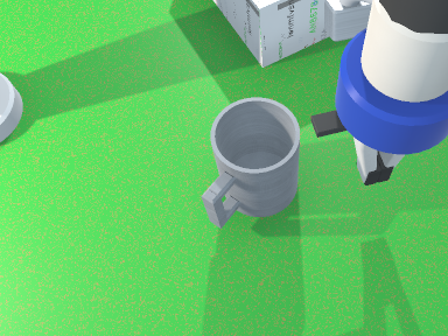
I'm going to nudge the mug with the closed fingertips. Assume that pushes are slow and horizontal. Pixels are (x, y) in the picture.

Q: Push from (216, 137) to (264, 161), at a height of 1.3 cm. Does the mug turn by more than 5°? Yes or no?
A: Yes
